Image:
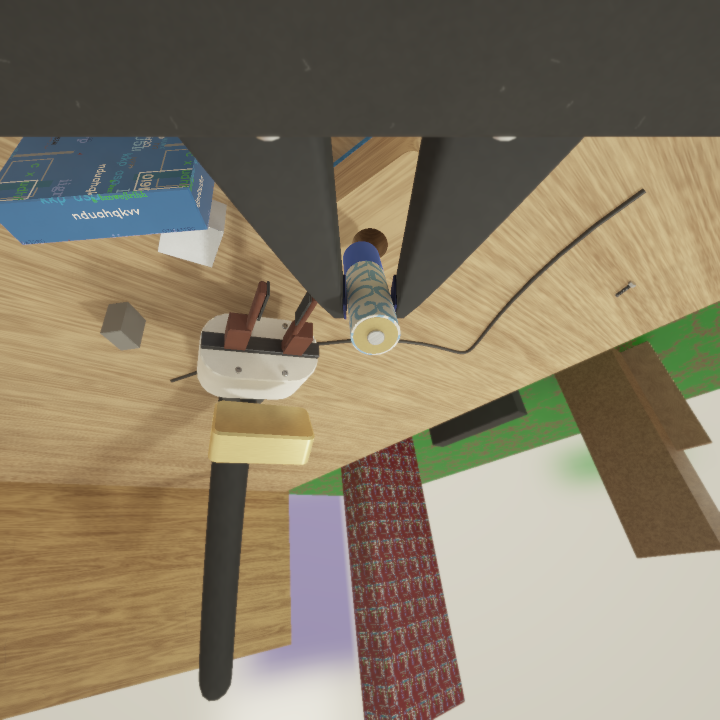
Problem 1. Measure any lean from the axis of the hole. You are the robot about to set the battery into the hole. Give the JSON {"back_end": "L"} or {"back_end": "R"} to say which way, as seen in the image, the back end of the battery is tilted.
{"back_end": "R"}
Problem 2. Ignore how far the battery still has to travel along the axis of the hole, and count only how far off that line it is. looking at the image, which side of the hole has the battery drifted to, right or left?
left
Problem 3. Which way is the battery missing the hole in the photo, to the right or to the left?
It's missing it to the left.
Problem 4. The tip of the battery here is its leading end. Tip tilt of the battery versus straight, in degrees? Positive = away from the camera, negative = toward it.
+6.9°
